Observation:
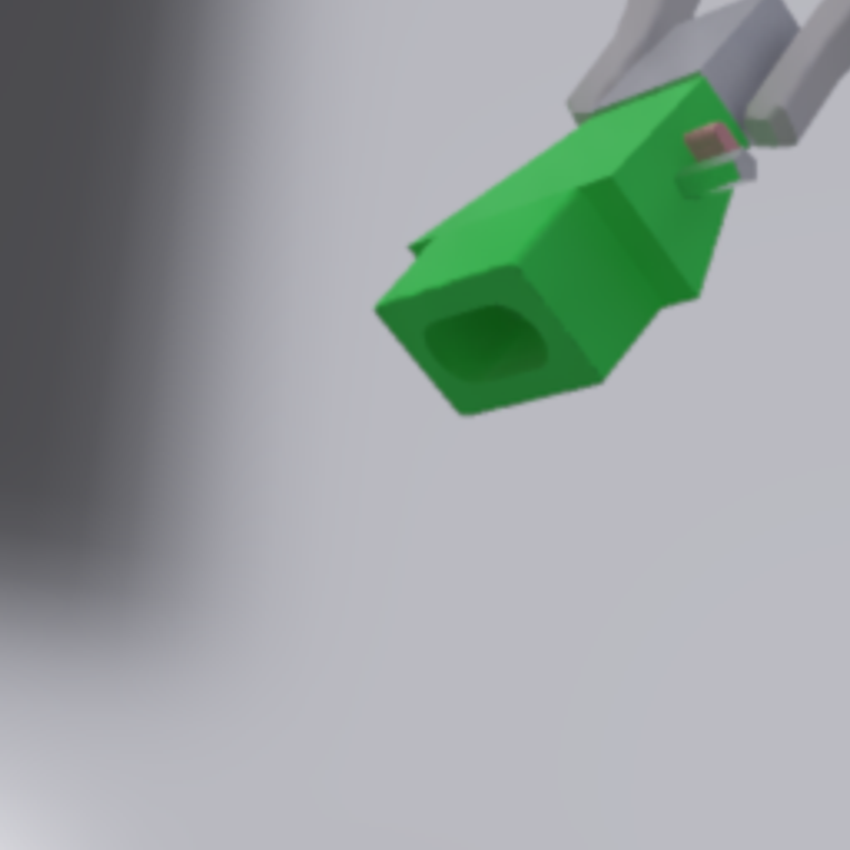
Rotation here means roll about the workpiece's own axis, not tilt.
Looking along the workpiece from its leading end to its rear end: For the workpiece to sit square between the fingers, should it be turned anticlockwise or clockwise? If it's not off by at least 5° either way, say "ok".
clockwise
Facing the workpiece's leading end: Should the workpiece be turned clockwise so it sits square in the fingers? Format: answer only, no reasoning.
yes
